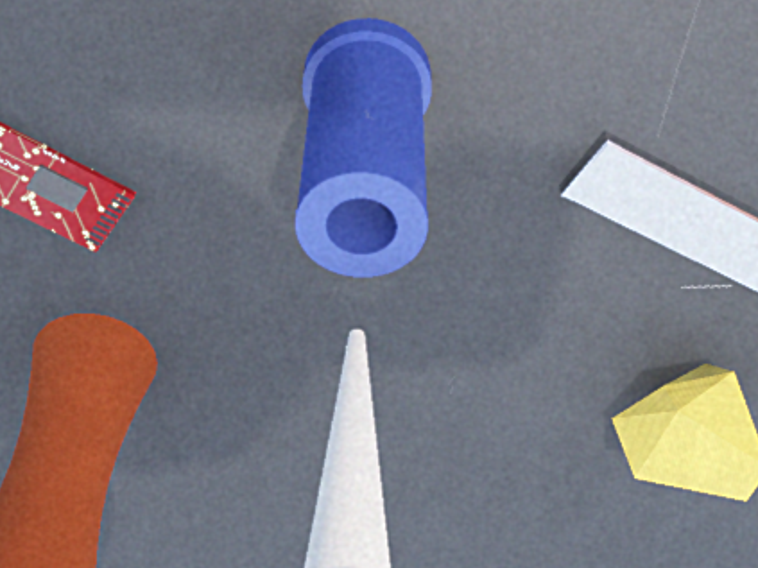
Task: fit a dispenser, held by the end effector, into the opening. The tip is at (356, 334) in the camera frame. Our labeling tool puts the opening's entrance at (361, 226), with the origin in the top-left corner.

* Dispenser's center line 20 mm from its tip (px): (352, 431)
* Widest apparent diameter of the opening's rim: 72 px
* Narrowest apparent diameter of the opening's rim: 56 px
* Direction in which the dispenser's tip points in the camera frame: [0.00, -0.60, 0.80]
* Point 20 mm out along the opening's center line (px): (358, 302)
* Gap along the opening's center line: 27.0 mm
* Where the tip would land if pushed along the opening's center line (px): (360, 229)
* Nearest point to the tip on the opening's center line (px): (357, 332)
